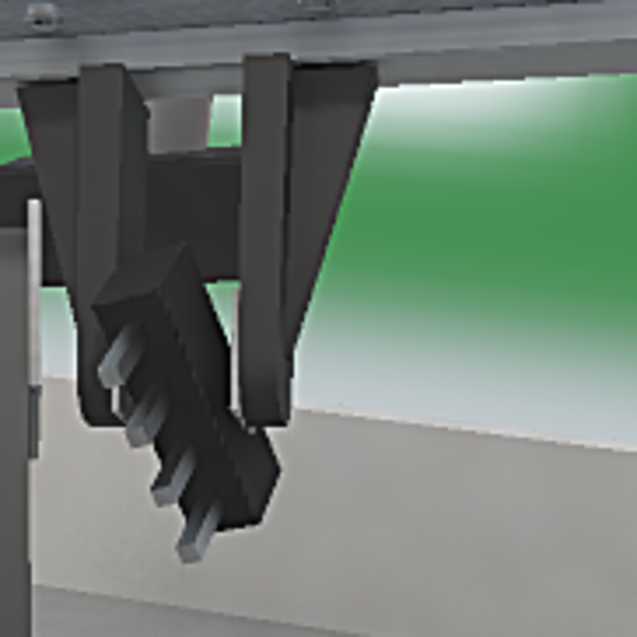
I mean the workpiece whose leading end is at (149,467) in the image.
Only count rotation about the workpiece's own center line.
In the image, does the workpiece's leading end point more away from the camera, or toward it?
Toward
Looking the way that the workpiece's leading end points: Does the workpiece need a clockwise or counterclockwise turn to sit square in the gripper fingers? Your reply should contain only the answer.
Counterclockwise
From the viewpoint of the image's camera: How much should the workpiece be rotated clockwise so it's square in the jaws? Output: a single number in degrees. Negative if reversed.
16
